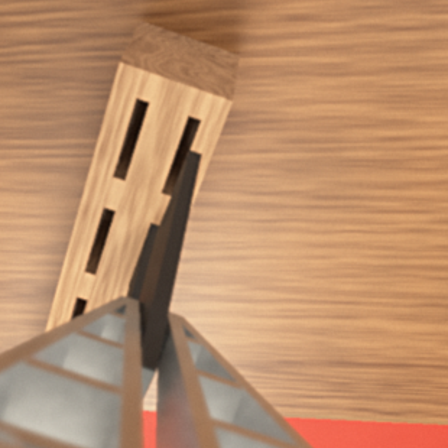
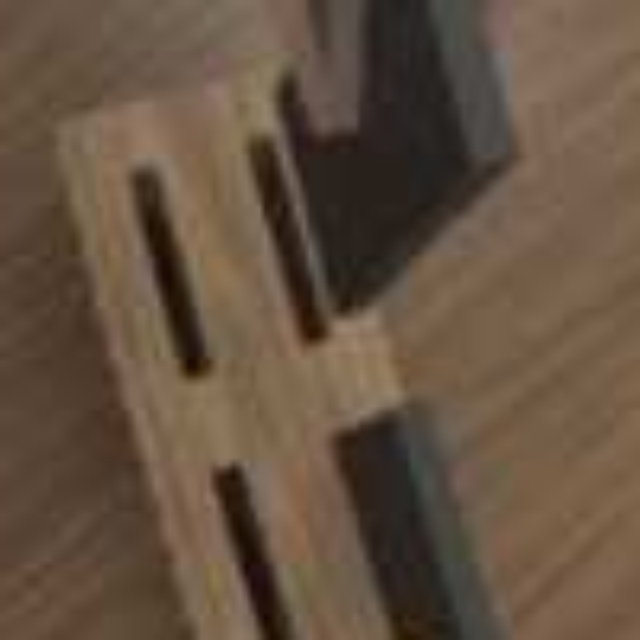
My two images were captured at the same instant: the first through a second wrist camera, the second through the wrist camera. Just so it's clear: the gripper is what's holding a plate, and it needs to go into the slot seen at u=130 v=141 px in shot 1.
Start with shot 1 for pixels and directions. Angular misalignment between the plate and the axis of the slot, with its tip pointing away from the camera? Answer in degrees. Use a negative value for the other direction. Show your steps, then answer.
Tip at [179, 192]
50 mm back along its center line: [151, 308]
If it were straight, that would be at [151, 309]
The difference has a component of 0.6 px closer to the camera
At about 3.48 px/mm, that's 0.6 / 3.48 = 0.2 mm
Its back end leans asin(0.2 / 50) = 0° that way
Final answer: 0
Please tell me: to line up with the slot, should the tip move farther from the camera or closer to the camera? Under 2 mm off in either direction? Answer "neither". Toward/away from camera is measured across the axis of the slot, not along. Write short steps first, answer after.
Tip at [179, 192], slot at [130, 141]
Gap along the axis ≈ 18.6 mm
Pushed straight in, it lands at [187, 159]
Its miss has a component of 0.6 px farther from the camera
Scale that way ≈ 3.03 px/mm
Offset = 0.6 / 3.03 = 0.2 mm
Final answer: neither
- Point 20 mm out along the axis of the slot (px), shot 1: [117, 175]
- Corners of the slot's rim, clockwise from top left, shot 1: [136, 97], [149, 102], [125, 181], [112, 177]
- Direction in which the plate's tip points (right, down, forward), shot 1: [0.13, -0.58, 0.80]
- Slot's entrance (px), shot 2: [169, 271]
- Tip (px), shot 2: [318, 205]
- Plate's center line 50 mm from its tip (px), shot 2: [380, 93]
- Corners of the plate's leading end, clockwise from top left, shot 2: [274, 98], [303, 91], [363, 314], [333, 321]
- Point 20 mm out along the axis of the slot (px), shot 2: [173, 244]
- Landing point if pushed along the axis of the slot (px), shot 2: [301, 233]
